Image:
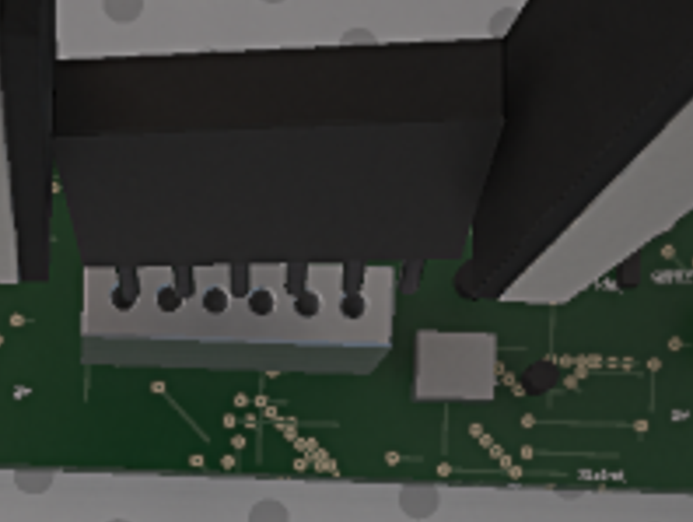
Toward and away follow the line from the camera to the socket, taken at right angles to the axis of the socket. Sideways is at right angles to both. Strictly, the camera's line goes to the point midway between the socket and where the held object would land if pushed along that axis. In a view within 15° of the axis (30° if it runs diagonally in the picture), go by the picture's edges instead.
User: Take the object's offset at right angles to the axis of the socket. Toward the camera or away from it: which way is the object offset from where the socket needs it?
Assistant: Toward
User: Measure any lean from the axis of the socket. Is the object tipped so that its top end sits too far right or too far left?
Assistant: left
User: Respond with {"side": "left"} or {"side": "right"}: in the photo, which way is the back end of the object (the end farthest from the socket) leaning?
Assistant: {"side": "left"}
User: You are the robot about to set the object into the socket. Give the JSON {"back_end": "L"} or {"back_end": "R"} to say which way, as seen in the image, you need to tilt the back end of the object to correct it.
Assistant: {"back_end": "R"}
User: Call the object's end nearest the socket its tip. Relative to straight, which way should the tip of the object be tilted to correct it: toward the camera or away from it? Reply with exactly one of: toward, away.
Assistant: away
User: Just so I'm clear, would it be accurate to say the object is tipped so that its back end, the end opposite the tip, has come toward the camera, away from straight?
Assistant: No
